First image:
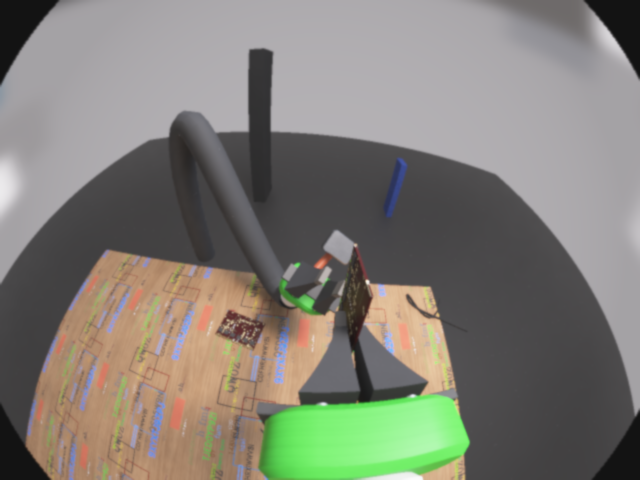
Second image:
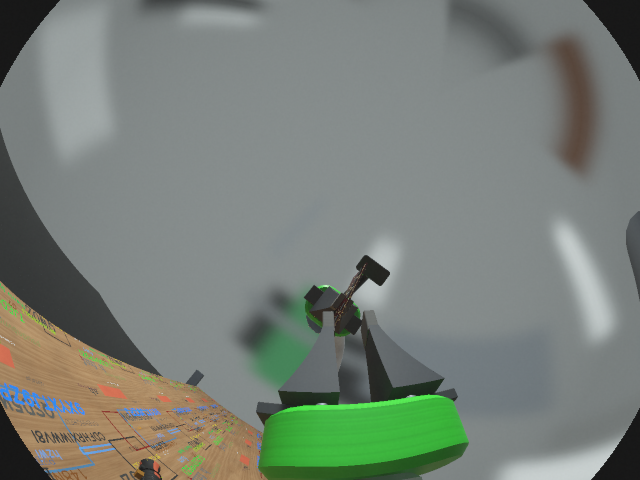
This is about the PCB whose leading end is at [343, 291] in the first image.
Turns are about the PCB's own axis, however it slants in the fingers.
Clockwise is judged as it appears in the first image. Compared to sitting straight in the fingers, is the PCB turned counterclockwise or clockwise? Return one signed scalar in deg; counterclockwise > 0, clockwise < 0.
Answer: -9

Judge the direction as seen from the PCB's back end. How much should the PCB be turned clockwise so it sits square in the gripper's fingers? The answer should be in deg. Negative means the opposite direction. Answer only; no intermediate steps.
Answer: -9

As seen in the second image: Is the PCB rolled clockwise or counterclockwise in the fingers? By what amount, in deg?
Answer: counterclockwise, 9°

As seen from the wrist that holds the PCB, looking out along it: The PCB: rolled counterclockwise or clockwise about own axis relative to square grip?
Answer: clockwise

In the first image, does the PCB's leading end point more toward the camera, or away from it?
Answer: away
